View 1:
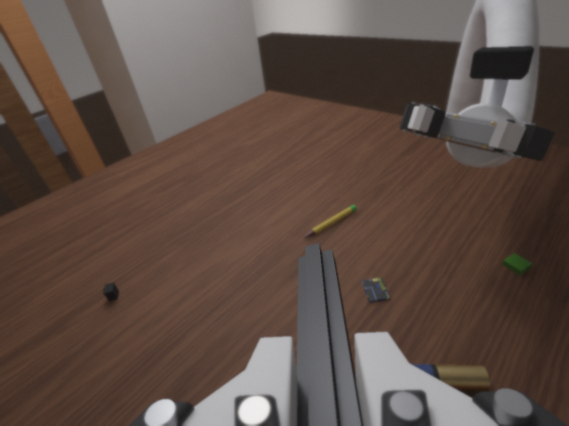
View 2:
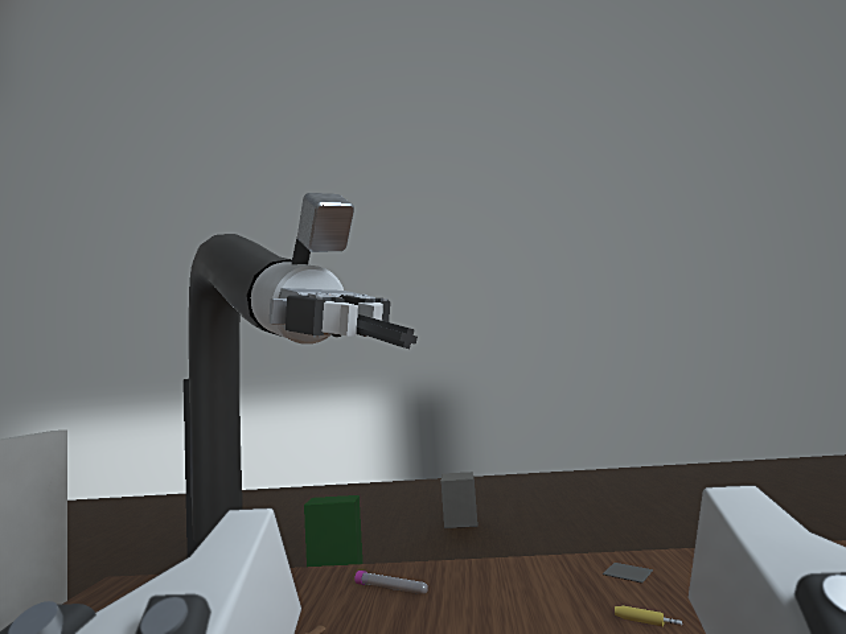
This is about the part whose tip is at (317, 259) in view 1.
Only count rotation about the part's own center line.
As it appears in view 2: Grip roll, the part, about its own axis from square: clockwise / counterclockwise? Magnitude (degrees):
clockwise, 12 degrees
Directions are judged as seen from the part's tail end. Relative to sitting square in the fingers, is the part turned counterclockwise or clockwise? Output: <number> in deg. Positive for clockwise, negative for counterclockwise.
-12
